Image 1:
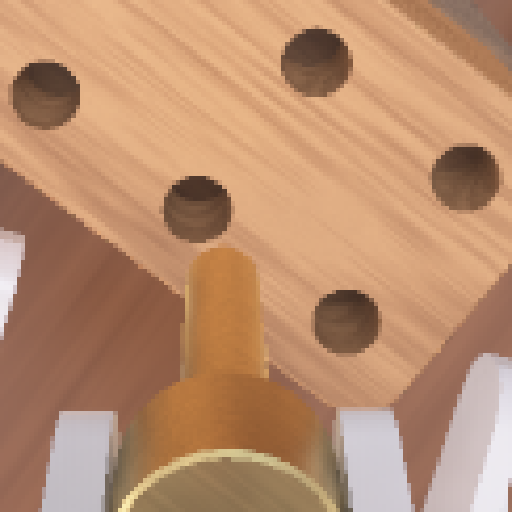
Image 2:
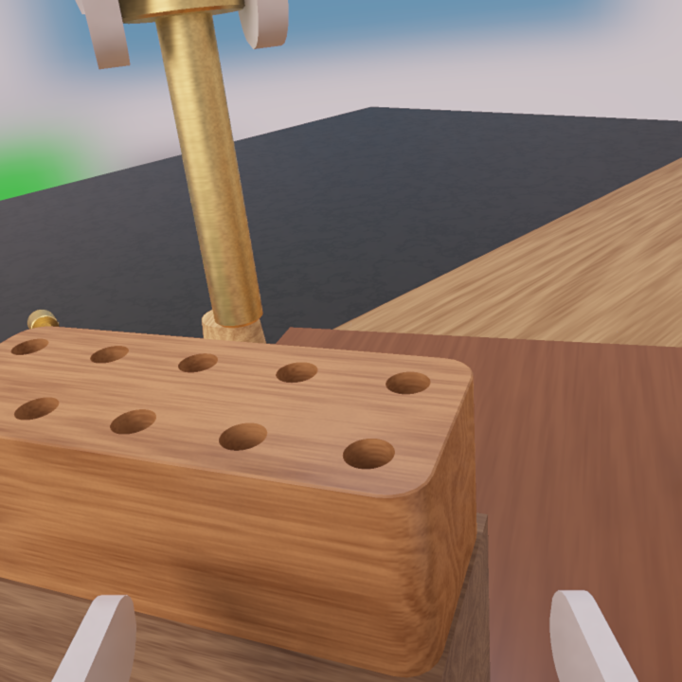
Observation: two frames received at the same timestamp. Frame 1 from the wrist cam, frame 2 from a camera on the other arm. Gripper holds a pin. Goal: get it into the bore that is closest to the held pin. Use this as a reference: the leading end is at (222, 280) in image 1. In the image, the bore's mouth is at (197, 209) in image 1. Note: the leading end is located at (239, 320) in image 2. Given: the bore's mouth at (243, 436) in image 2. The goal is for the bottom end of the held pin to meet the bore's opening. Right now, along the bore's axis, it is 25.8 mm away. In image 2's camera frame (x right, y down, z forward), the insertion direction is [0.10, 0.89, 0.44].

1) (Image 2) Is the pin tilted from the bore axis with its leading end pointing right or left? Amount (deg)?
0 degrees
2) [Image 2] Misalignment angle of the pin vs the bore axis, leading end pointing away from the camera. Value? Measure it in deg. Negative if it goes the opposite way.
-3
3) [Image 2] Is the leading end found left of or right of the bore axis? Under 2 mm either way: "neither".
Right
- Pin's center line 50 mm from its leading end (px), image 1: (225, 460)
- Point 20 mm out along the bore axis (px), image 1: (195, 262)
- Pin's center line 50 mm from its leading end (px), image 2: (187, 39)
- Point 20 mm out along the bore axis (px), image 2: (226, 350)
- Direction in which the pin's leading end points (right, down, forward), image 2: [0.11, 0.91, 0.39]
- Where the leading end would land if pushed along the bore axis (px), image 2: (260, 432)
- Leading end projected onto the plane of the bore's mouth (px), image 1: (222, 210)
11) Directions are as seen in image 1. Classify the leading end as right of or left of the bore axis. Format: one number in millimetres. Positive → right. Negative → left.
4
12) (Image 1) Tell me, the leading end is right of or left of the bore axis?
Right
